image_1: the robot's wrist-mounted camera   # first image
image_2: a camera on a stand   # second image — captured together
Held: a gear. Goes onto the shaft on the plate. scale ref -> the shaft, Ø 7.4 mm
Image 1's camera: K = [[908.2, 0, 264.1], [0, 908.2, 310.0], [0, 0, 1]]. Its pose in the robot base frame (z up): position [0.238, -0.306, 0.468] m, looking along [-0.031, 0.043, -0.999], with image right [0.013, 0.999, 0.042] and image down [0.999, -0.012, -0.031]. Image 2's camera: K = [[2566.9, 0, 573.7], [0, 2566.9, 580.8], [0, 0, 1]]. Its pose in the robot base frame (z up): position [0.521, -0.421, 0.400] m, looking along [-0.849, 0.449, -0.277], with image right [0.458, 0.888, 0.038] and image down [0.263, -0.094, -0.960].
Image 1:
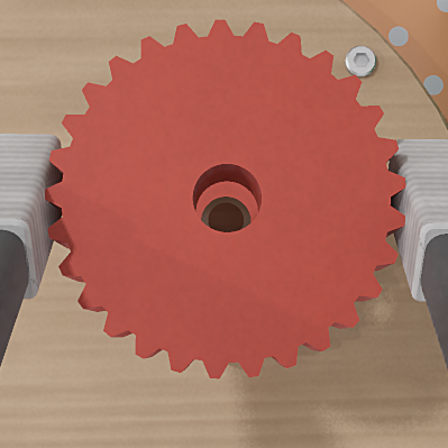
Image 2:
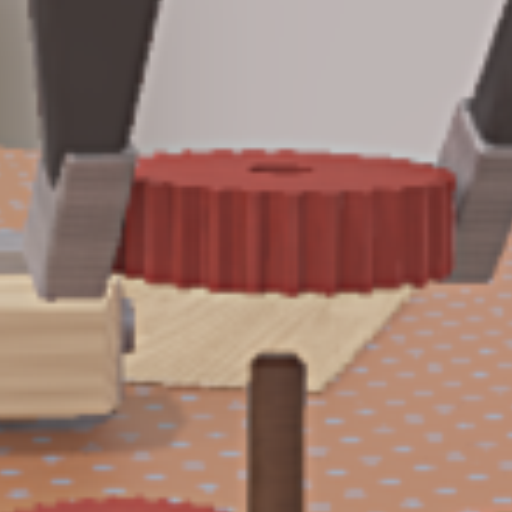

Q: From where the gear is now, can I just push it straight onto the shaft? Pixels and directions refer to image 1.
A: Yes. It's lined up and straight, so push it straight on.
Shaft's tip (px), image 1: (226, 220)
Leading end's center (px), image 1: (227, 212)
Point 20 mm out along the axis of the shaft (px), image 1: (226, 199)
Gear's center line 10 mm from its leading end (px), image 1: (227, 200)
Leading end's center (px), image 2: (279, 267)
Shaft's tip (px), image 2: (277, 354)
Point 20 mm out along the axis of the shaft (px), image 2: (278, 195)
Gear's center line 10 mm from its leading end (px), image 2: (280, 186)
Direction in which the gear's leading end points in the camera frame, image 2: [-0.04, 0.96, 0.28]
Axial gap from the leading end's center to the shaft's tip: 11.1 mm
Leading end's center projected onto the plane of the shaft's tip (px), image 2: (279, 354)
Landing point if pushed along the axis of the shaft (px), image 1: (227, 222)
